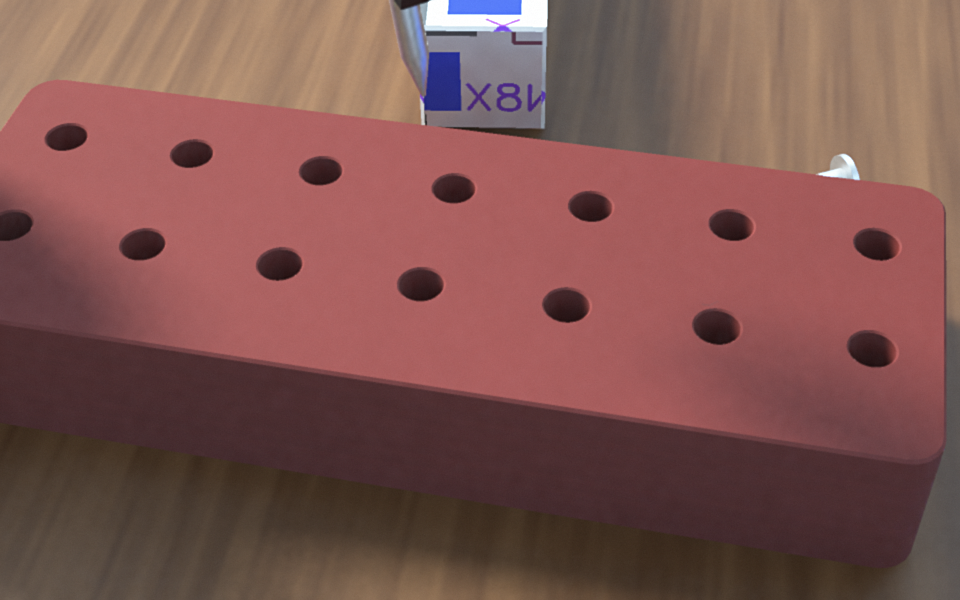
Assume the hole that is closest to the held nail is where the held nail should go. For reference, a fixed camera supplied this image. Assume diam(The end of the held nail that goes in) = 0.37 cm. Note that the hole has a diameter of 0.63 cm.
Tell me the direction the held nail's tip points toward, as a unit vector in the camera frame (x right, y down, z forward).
[0.18, 0.89, 0.41]

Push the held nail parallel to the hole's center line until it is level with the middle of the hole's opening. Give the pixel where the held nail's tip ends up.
(431, 251)

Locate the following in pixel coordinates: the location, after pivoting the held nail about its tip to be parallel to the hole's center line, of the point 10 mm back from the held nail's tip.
(420, 31)

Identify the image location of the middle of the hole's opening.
(421, 283)

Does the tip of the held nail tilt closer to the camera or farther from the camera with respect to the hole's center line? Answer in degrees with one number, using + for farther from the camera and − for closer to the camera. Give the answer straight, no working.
-21

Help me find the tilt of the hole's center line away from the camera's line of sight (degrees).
45 degrees

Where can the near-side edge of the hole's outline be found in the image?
(422, 300)

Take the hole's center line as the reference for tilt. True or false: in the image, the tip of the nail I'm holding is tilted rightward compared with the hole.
True

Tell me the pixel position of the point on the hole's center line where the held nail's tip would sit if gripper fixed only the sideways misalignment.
(411, 128)

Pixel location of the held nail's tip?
(423, 95)

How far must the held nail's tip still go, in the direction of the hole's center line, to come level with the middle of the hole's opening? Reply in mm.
27.8 mm

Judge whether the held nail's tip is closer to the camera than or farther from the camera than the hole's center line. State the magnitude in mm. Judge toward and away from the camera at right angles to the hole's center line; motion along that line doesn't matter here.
farther, 6.5 mm

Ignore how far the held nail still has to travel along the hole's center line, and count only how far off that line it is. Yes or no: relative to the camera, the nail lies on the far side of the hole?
Yes
